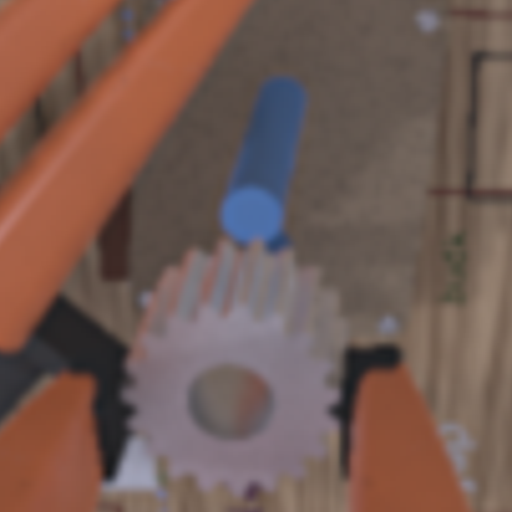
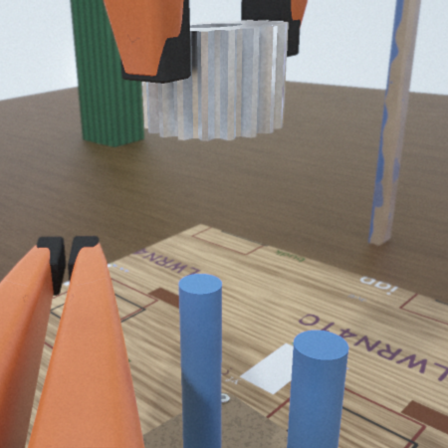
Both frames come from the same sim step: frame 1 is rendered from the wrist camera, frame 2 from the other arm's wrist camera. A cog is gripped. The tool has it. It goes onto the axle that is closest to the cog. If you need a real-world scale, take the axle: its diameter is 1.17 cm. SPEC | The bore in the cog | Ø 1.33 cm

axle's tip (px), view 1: (251, 216)
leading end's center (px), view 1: (246, 331)
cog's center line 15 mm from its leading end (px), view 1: (236, 377)
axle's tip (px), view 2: (200, 283)
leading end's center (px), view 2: (213, 124)
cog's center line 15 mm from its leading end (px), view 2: (213, 59)
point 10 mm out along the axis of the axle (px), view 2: (200, 249)
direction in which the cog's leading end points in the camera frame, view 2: [0.05, 0.92, 0.40]
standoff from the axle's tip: 42.9 mm
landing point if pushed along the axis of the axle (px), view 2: (213, 281)
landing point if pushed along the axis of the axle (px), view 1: (269, 224)
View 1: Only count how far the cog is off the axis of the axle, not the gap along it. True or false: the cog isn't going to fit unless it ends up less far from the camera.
True
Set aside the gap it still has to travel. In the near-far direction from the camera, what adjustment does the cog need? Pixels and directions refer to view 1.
Move it nearer the camera.
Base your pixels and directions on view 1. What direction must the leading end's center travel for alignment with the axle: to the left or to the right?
left
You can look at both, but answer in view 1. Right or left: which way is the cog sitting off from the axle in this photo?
right
